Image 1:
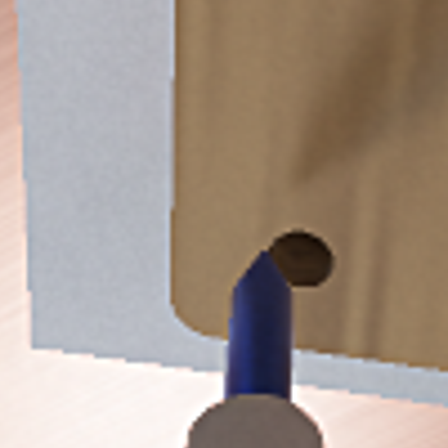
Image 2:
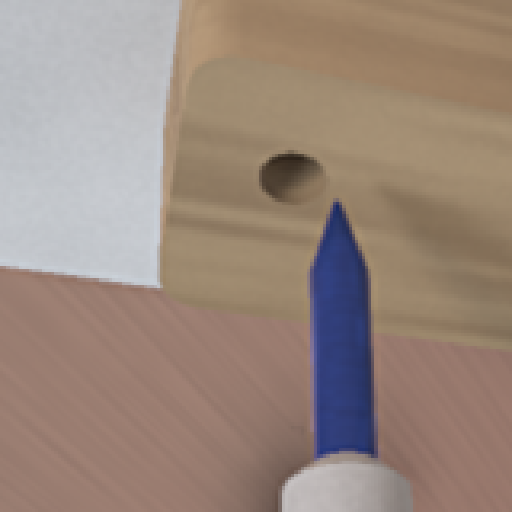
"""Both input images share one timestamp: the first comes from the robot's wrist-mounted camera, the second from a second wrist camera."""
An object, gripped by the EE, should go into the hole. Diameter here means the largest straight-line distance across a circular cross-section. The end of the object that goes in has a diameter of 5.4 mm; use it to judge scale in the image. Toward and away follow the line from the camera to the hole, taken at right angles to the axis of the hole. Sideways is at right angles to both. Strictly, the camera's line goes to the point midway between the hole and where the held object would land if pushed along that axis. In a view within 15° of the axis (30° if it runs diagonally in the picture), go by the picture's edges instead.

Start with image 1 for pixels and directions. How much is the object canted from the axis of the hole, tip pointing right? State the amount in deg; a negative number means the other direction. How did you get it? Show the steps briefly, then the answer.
Tip at [264, 253]
20 mm back along its center line: [258, 374]
If it were straight, that would be at [217, 374]
The difference has a component of 38.7 px right
At about 12.49 px/mm, that's 38.7 / 12.49 = 3.1 mm
Its tail end leans asin(3.1 / 20) = 9° that way, so its tip points left
So: -9

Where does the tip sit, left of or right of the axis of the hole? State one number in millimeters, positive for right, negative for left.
-3.3

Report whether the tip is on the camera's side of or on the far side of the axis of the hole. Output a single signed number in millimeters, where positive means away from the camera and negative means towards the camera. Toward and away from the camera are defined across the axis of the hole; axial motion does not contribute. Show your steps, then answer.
Image 1: tip at [264, 253], hole at [301, 259]
Image 2: tip at [337, 203], hole at [293, 178]
Let g be the gap along the axis, d the offset away from image 1's camera, and s the offset to the right in image 1
s ≈ -3.3 mm
In image 1 it looks 0.5 mm out along the axis: 0.53 g + 0.85 d + 0.02 s = 0.5
In image 2 it looks 2.1 mm out along the axis: 0.65 g - 0.33 d + 0.68 s = 2.1
Solving: g = 5.3 mm, d = -2.7 mm
So: -2.7

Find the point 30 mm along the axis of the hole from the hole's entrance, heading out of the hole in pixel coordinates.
[236, 444]

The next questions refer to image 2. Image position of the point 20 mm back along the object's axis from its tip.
[343, 387]

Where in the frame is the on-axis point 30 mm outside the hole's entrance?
[303, 421]

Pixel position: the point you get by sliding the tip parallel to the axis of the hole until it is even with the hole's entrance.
[334, 164]

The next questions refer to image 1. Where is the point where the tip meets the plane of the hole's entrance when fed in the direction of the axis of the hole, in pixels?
[275, 225]

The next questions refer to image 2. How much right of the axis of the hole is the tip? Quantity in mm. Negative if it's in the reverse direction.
3.9
